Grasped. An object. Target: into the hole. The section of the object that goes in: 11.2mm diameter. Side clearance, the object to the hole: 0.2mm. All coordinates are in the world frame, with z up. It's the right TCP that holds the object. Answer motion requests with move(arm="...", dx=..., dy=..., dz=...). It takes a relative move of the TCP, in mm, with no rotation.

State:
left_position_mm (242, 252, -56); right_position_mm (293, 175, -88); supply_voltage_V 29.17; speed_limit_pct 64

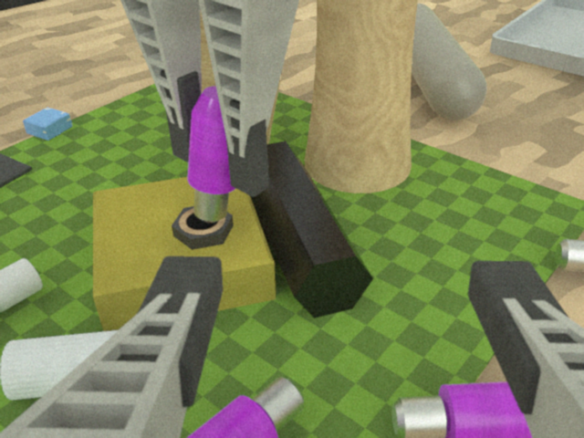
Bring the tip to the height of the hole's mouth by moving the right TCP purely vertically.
move(arm="right", dx=0, dy=0, dz=-5)

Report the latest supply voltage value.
29.17 V
